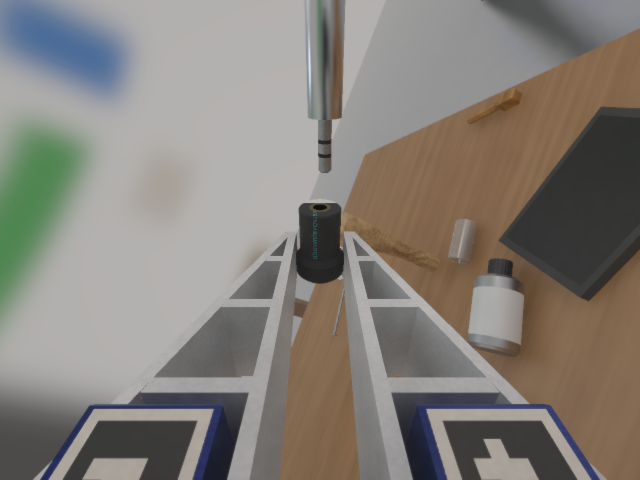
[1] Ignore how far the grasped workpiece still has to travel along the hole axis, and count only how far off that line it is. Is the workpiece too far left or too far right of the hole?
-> right

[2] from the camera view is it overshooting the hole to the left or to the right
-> to the right

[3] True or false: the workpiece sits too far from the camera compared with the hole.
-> False
